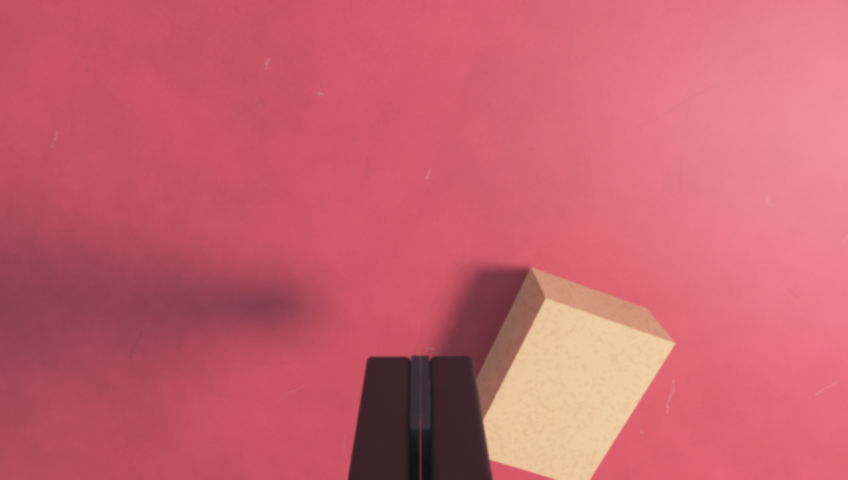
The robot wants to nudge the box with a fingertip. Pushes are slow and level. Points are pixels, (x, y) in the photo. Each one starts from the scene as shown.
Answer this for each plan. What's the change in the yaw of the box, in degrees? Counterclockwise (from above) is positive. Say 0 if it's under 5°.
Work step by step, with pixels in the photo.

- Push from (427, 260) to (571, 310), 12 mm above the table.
Center of mass: (558, 379)
Looking along the push, its line passes 27 mm left of the center of mass.
Pushing on the left turns it clockwise.
Answer: -37

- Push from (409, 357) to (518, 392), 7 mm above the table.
Center of mass: (558, 379)
Looking along the push, its line passes 14 mm right of the center of mass.
Pushing on the right turns it counterclockwise.
Answer: 28

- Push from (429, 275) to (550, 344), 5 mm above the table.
Center of mass: (558, 379)
Looking along the push, its line passes 7 mm left of the center of mass.
Pushing on the left turns it clockwise.
Answer: -24

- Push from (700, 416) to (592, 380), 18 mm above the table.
Center of mass: (558, 379)
Looking along the push, its line passes 7 mm right of the center of mass.
Pushing on the right turns it counterclockwise.
Answer: 21

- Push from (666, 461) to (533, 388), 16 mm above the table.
Center of mass: (558, 379)
Looking along the push, its line passes 7 mm left of the center of mass.
Pushing on the left turns it clockwise.
Answer: -35

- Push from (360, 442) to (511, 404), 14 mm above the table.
Center of mass: (558, 379)
Looking along the push, its line passes 5 mm right of the center of mass.
Pushing on the right turns it counterclockwise.
Answer: 22
